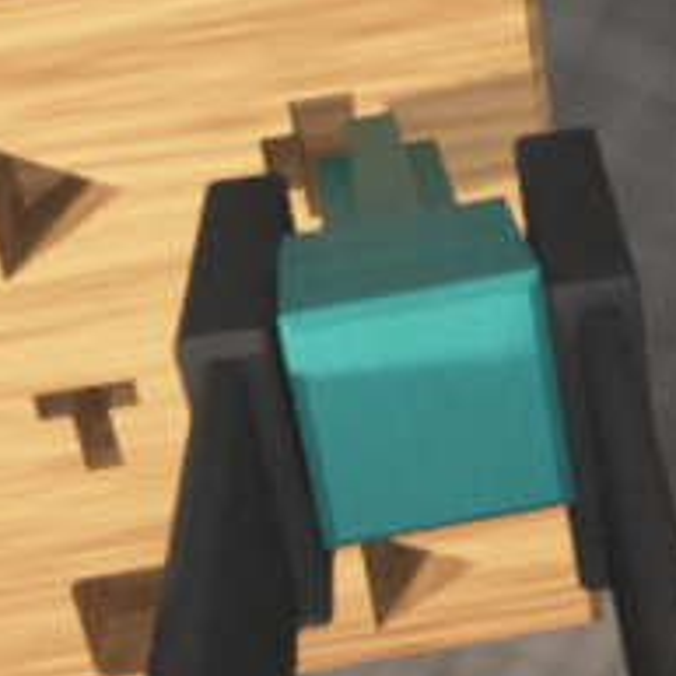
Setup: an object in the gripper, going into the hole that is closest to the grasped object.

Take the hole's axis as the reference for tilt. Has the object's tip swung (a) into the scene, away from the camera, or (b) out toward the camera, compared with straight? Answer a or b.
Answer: a

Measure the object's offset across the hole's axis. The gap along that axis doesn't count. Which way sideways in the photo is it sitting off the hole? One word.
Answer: right

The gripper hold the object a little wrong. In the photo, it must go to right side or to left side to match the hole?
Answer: Left side
